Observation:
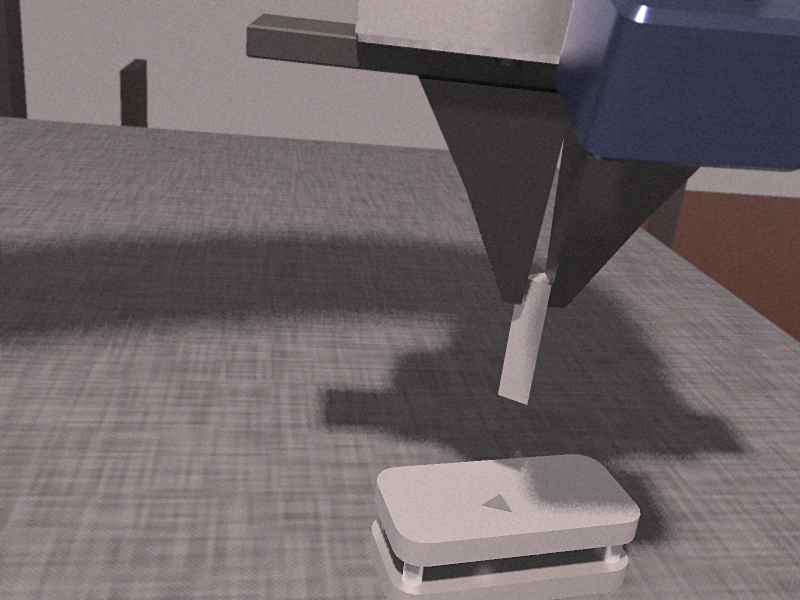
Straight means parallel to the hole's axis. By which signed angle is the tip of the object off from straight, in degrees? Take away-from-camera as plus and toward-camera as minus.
+2°

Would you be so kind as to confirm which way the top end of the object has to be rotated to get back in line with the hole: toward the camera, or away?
Away

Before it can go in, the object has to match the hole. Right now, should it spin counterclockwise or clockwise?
counterclockwise

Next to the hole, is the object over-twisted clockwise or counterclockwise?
clockwise

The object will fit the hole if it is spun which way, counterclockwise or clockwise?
counterclockwise
